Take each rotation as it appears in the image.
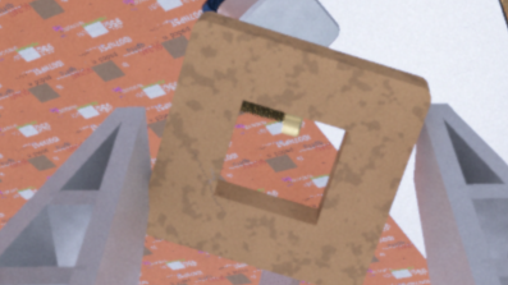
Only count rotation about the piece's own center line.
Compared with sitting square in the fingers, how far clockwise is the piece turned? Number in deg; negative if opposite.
+17
